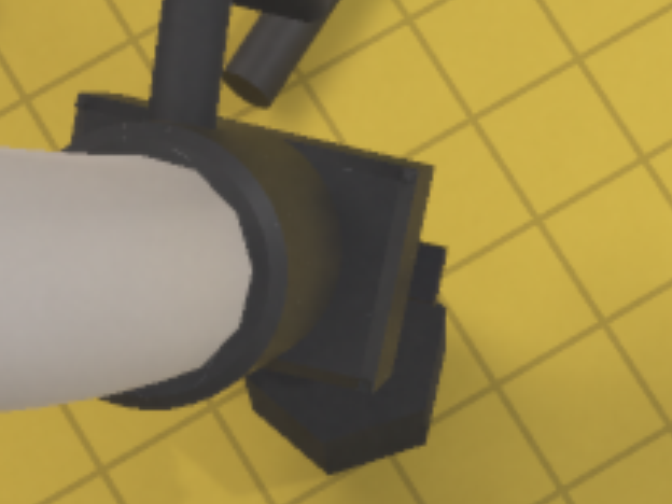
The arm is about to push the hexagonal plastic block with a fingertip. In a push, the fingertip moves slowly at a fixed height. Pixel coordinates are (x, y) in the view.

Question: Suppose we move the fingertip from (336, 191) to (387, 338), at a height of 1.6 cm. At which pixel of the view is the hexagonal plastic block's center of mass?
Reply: (347, 360)

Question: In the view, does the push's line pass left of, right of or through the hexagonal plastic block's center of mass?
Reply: Right of it

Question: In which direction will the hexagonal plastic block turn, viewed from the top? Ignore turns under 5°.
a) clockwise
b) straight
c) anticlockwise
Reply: a
